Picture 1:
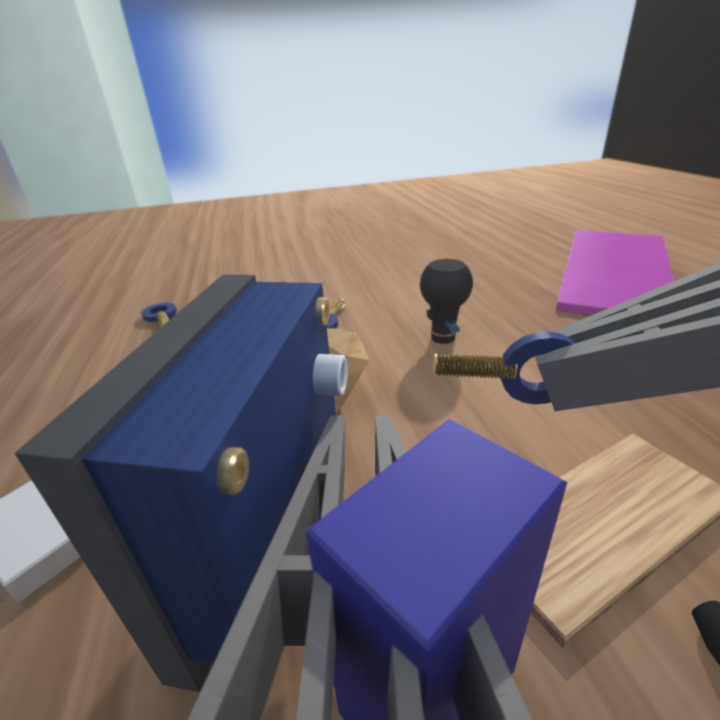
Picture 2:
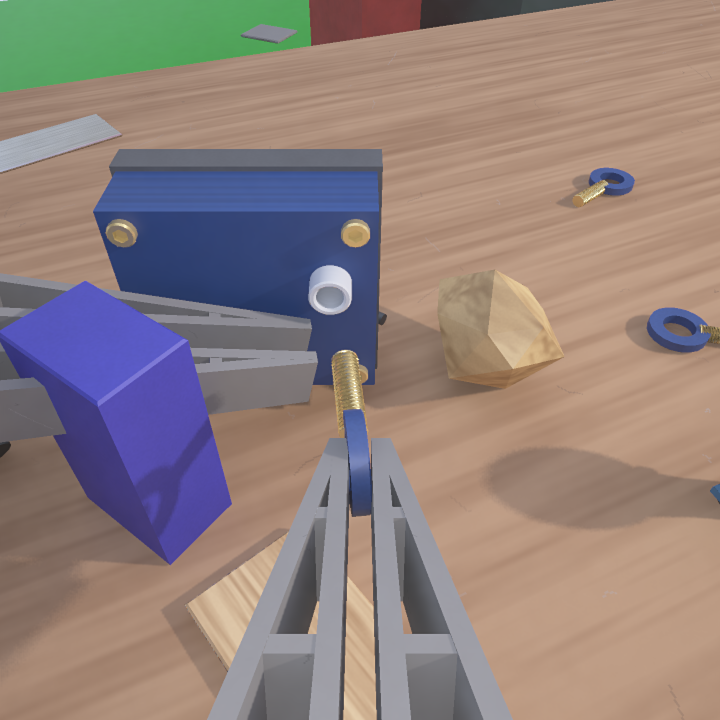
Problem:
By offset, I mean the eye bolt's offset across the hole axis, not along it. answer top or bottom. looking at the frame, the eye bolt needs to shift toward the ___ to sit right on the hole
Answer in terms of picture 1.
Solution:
bottom
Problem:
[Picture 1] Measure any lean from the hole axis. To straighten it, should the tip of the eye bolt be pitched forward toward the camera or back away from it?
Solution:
The tip should be pitched back away from the camera.
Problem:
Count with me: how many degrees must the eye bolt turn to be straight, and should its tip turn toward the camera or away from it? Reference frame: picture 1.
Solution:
7 degrees, away from the camera.
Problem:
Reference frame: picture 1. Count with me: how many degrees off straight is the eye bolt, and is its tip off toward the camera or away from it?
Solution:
7 degrees, toward the camera.
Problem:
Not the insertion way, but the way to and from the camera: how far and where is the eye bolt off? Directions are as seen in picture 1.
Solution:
2.2 mm too far from the camera
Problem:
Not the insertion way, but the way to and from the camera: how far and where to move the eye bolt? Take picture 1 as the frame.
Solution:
2.2 mm closer to the camera
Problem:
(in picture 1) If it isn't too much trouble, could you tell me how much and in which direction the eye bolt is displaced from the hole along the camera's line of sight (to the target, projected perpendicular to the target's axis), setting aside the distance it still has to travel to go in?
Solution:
2.2 mm away from the camera
